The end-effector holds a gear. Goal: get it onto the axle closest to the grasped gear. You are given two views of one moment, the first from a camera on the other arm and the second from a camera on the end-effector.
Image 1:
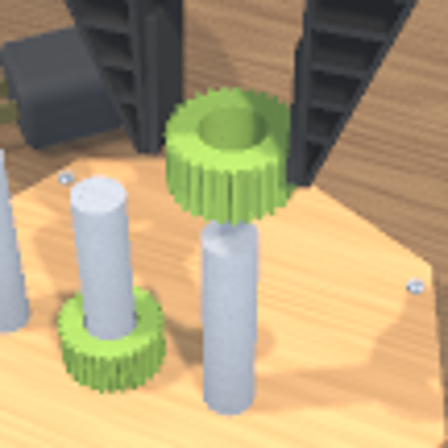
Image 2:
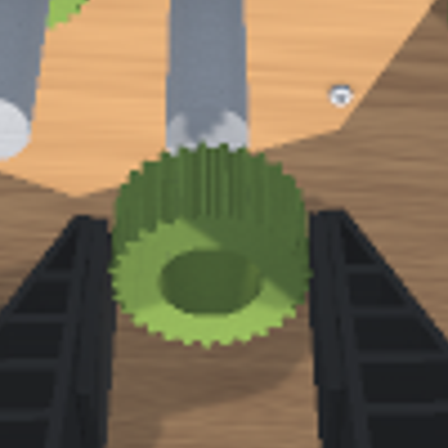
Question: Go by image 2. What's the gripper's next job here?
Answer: It's lined up and straight, so guide it straight on.

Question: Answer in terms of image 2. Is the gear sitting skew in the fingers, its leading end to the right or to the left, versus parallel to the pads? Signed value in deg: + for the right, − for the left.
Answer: 0
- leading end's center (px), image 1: [232, 180]
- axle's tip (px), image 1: [230, 236]
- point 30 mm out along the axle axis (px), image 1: [231, 123]
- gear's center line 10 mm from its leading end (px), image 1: [232, 141]
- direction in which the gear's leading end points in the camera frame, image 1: [0.06, 0.62, 0.78]
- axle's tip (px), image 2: [207, 138]
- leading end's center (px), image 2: [209, 212]
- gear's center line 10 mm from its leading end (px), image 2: [209, 265]
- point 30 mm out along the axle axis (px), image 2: [207, 289]
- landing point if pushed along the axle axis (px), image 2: [209, 138]
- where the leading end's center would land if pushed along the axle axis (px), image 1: [231, 236]

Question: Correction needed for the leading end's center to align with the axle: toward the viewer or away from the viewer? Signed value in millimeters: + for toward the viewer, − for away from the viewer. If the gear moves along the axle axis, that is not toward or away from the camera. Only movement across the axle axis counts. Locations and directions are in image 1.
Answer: 0
